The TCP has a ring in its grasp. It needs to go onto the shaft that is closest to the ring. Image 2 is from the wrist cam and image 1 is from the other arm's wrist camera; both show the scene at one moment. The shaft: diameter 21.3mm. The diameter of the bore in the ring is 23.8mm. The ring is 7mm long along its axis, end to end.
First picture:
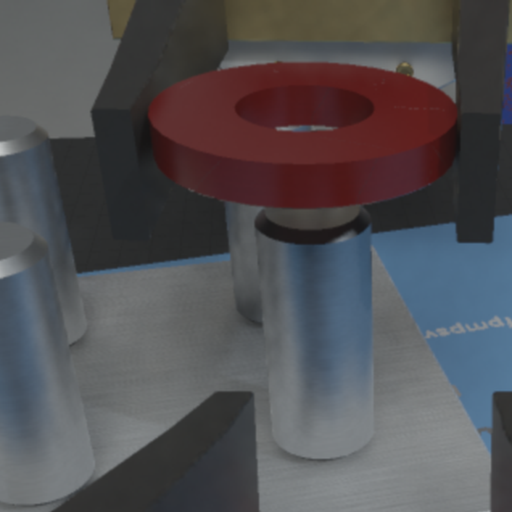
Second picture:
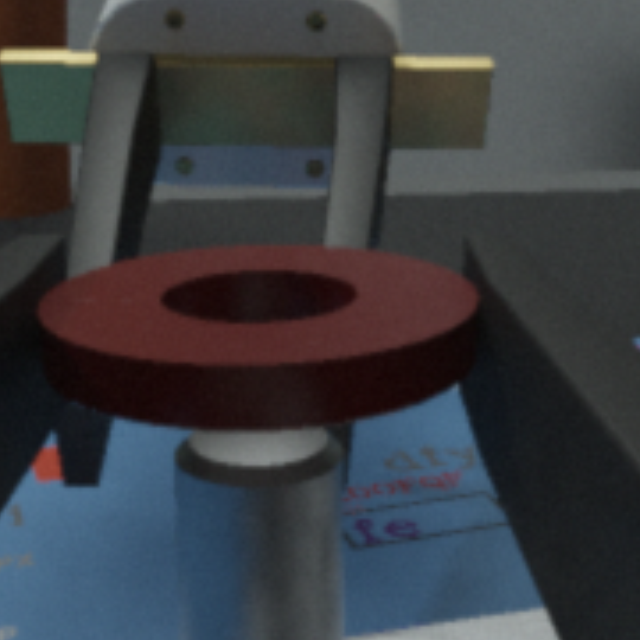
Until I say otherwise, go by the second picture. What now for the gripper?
It's lined up and straight, so guide it straight on.
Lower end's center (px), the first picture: [306, 149]
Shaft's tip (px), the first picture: [312, 209]
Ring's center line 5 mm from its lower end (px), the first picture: [305, 120]
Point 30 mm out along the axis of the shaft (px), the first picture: [303, 37]
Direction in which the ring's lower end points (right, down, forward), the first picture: [-0.03, 0.80, 0.60]
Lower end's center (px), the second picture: [261, 352]
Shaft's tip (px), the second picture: [258, 437]
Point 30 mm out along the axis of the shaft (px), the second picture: [255, 201]
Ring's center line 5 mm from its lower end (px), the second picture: [260, 313]
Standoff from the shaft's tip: 11.2 mm
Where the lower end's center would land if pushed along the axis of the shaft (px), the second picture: [262, 437]
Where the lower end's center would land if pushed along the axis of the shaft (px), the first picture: [309, 209]

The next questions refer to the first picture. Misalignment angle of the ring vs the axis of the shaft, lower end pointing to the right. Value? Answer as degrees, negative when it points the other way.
-1
